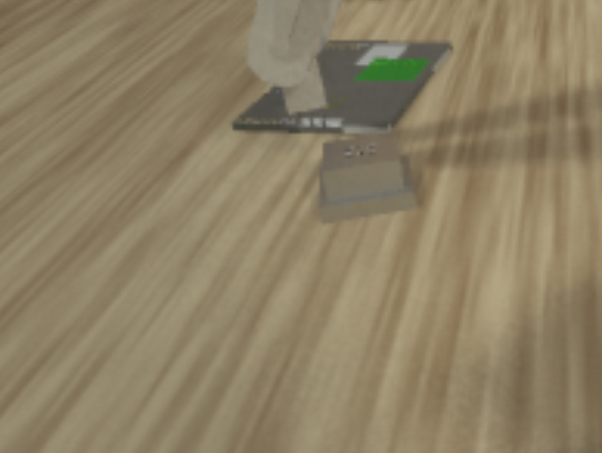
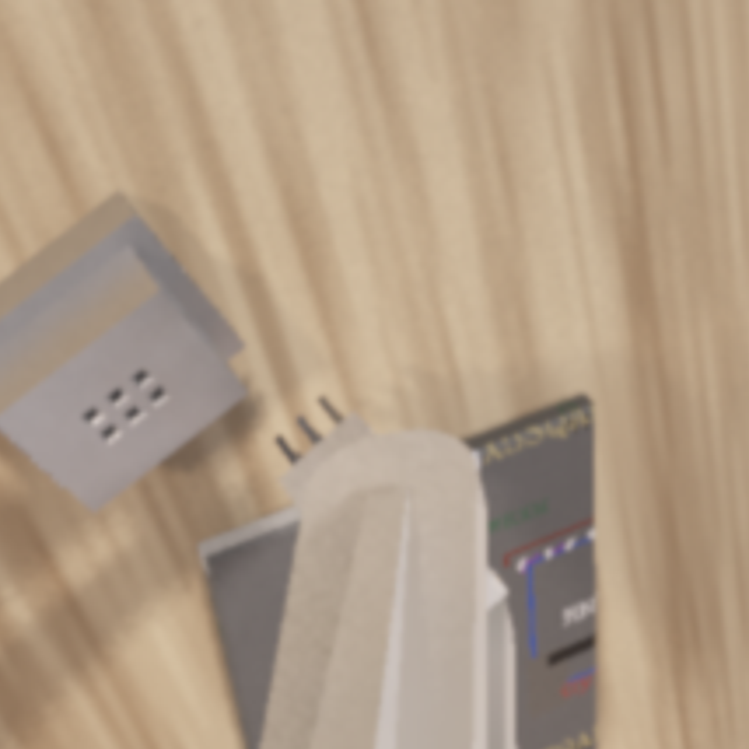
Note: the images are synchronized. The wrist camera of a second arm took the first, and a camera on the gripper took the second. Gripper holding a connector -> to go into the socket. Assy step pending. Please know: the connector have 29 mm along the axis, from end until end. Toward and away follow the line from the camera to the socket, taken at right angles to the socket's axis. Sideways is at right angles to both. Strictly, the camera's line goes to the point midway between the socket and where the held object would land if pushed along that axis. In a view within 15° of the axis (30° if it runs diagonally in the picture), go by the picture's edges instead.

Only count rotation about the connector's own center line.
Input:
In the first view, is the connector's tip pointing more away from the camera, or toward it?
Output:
away

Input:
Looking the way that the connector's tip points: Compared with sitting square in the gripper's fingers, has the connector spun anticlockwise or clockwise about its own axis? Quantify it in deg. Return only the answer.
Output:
24° anticlockwise

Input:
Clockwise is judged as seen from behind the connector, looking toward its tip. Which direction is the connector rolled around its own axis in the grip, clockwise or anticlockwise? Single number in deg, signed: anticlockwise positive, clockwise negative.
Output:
+24

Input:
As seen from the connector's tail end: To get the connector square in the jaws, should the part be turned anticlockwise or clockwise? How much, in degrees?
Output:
24° clockwise
